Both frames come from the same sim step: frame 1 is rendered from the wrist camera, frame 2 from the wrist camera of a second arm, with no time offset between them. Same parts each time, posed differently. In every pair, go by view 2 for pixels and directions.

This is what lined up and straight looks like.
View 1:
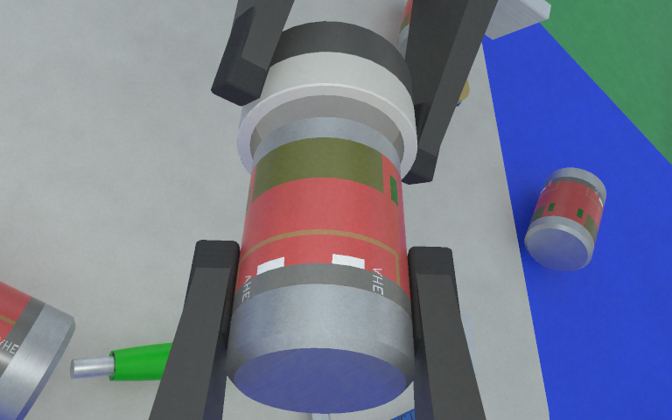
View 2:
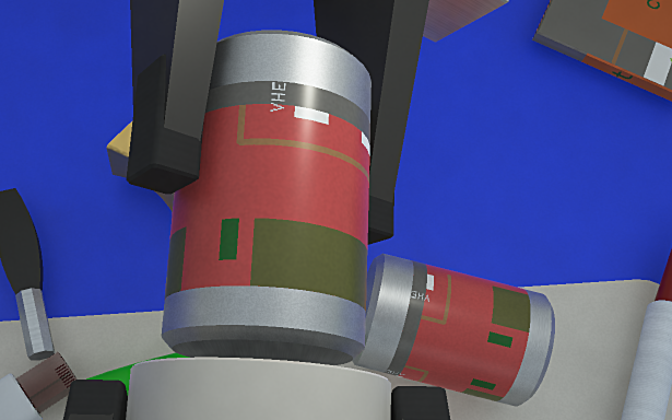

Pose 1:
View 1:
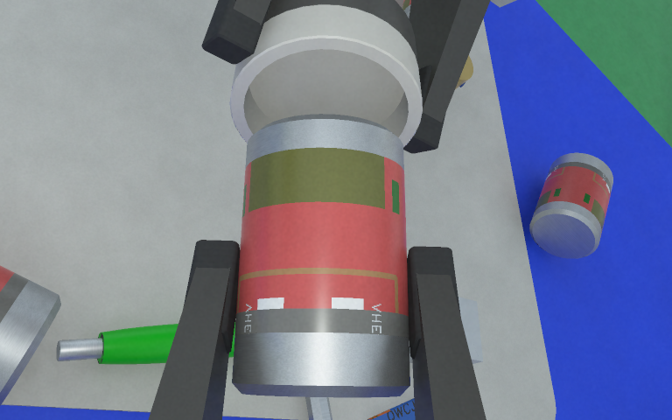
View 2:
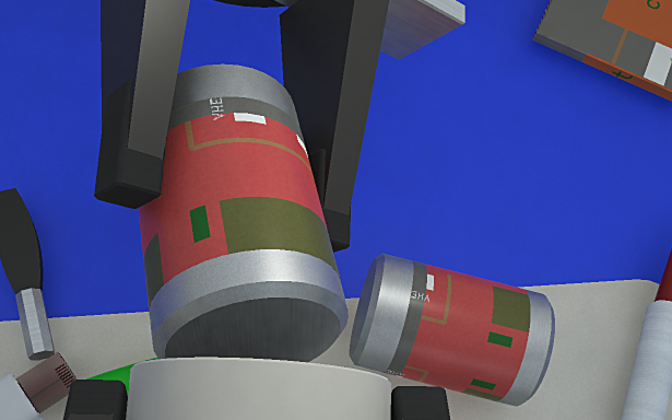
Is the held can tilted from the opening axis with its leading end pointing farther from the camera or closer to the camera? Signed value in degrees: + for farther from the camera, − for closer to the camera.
-18
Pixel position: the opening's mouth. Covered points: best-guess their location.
(261, 376)

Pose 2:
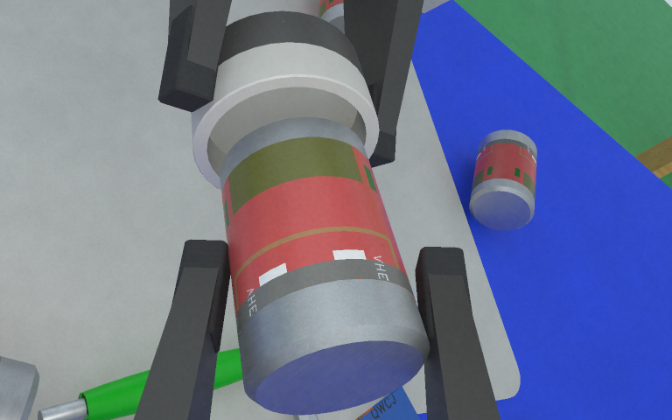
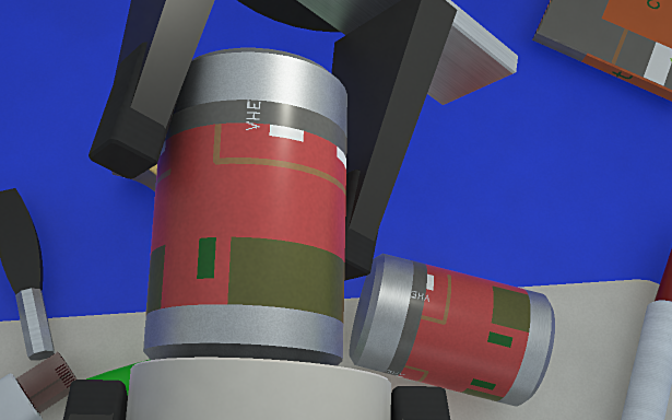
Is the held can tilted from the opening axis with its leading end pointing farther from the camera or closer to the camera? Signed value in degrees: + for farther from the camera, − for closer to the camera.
+1
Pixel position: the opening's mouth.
(261, 376)

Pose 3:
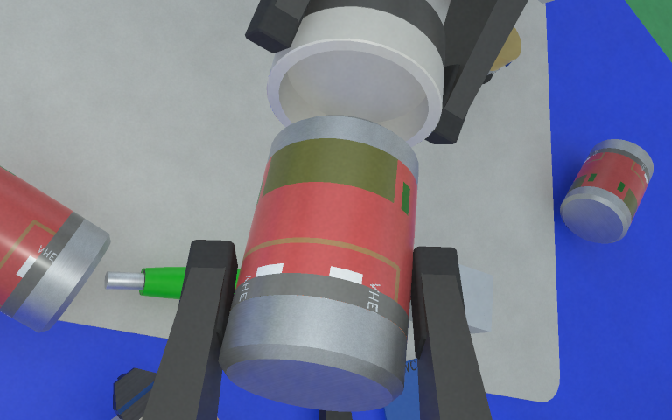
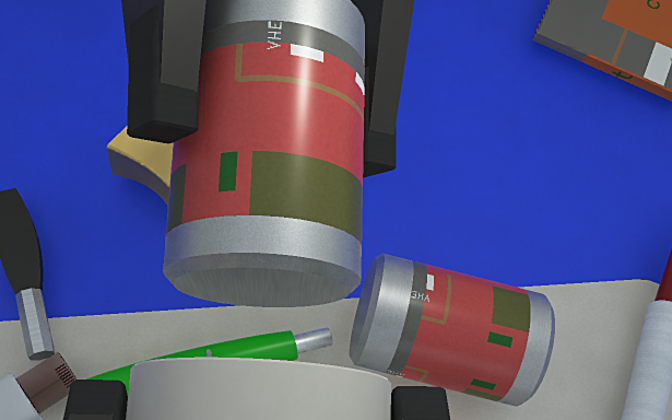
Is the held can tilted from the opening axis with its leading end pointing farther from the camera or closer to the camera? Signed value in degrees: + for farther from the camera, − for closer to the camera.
0
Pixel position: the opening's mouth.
(261, 376)

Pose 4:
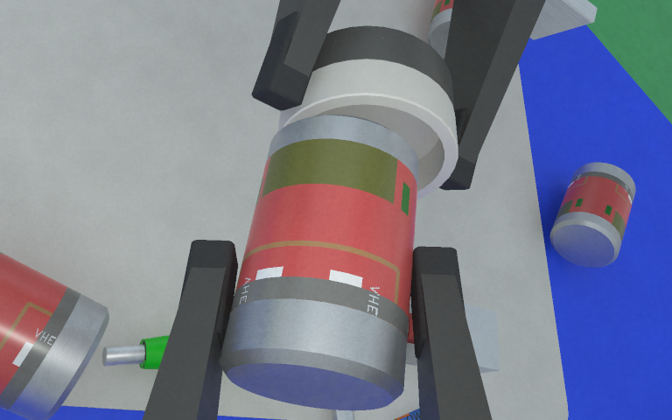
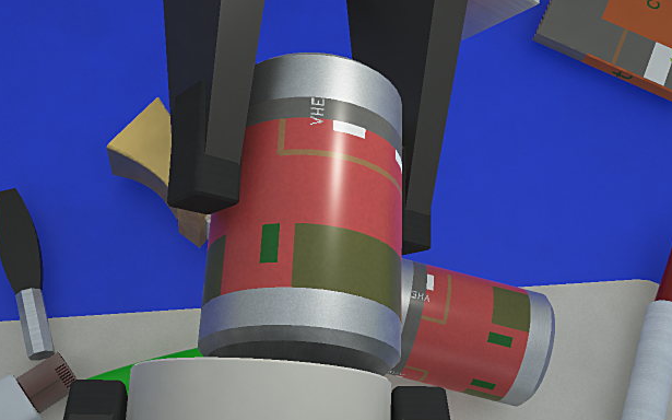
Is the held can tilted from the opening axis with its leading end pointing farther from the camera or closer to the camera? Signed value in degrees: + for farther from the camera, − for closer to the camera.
-6
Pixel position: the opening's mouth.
(261, 376)

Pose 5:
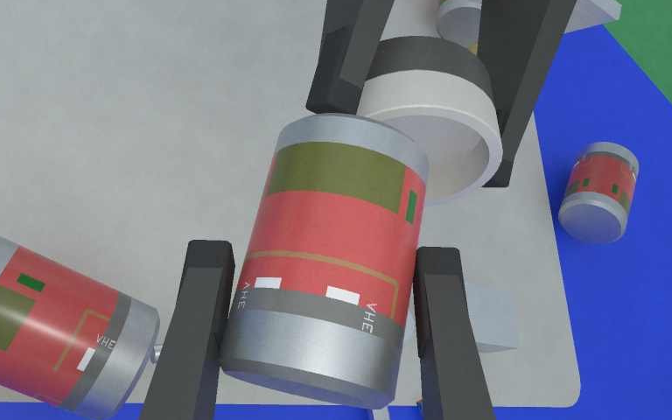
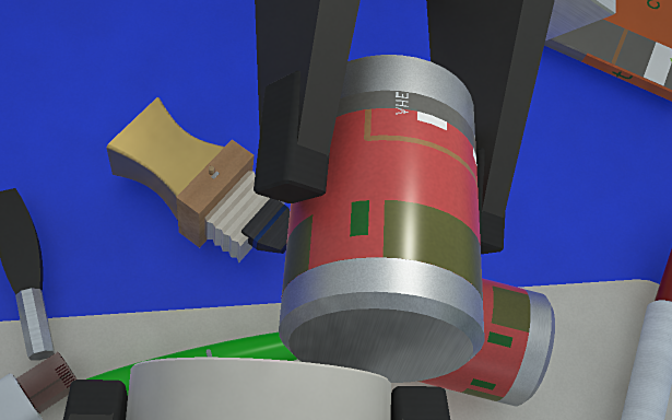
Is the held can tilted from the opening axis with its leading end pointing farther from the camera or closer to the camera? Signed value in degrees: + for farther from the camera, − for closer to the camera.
-15
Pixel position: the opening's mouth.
(261, 376)
